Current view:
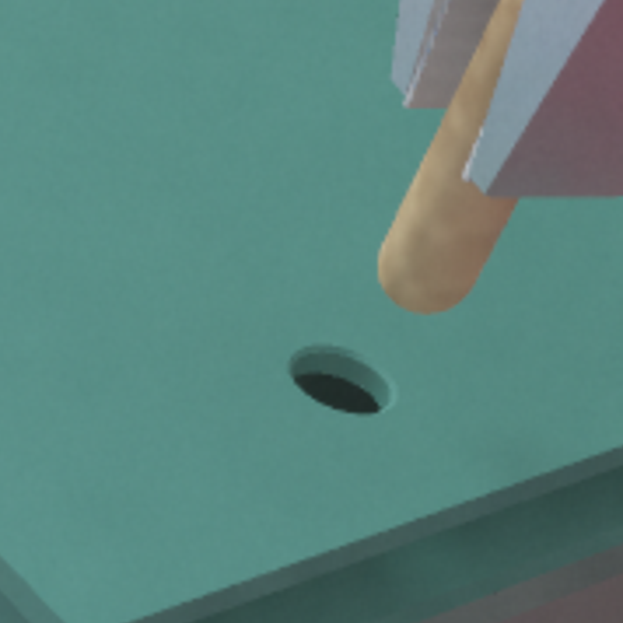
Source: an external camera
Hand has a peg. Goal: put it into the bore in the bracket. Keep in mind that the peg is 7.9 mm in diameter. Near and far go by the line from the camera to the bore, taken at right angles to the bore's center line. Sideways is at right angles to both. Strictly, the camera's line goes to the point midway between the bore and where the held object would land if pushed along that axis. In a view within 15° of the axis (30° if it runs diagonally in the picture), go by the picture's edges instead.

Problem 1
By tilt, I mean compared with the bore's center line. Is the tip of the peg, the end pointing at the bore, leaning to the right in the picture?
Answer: No
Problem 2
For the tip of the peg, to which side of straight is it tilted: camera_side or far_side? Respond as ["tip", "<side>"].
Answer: ["tip", "far_side"]
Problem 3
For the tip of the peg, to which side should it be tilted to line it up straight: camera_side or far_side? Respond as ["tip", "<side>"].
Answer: ["tip", "camera_side"]
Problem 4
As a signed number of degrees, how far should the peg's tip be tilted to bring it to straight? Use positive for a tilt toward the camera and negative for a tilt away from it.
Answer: +8°
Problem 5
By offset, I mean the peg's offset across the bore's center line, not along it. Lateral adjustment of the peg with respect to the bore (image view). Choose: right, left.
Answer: Left
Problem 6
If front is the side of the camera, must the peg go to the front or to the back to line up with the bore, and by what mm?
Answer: To the front, 1.5 mm.
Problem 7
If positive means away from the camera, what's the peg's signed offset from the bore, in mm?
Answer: +1.5 mm
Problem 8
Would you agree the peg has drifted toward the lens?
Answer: No
